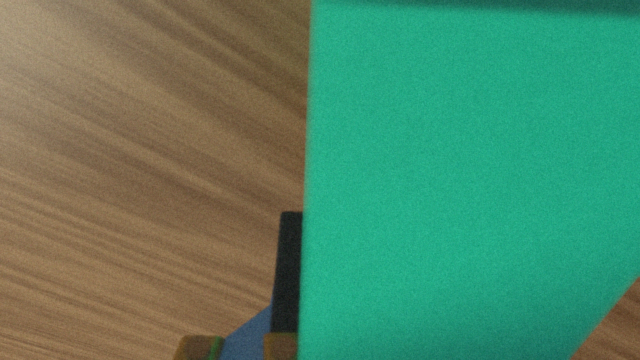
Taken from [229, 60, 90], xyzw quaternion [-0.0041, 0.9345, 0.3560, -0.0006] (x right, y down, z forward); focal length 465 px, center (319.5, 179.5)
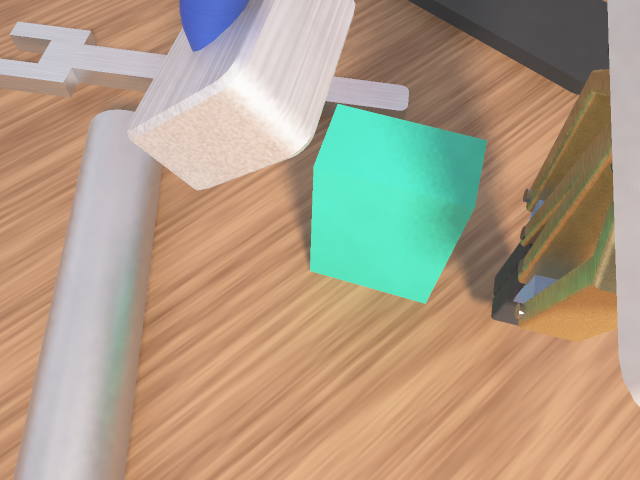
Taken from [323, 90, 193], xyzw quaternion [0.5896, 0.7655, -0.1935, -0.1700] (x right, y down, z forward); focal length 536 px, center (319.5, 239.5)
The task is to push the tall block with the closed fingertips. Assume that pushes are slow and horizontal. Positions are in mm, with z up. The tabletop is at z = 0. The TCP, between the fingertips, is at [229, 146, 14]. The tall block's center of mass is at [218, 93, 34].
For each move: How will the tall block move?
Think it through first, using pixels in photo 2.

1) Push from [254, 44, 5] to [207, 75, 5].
Center of mass: [386, 214]
Path: [229, 306] to [340, 222]
Looking along the push, its line passes 20 mm left of the center of mass.
Pushing on the left turns it clockwise.
Answer: It slides, and turns clockwise by about 30° (seen from above).
